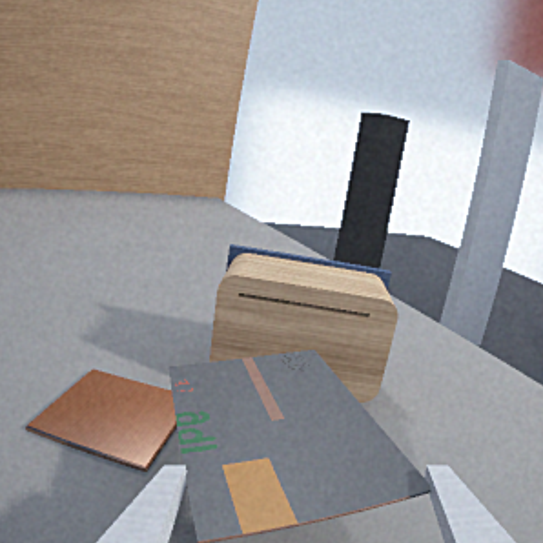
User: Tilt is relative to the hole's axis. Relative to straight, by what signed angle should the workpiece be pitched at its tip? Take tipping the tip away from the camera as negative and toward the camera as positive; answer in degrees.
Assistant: +3°
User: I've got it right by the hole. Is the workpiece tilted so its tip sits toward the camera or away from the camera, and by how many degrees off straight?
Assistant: Tip away from the camera, 3°
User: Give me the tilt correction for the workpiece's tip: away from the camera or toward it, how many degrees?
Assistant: Toward the camera, 3°
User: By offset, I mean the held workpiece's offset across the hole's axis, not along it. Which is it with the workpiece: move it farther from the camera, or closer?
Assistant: Move it closer to the camera, 12.8 mm.
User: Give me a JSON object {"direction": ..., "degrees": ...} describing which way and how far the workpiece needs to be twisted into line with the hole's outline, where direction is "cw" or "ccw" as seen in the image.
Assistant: {"direction": "cw", "degrees": 9}
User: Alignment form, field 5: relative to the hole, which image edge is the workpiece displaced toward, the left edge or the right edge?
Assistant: Left edge
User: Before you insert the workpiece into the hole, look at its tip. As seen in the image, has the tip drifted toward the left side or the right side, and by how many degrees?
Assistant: The left side, 17 degrees
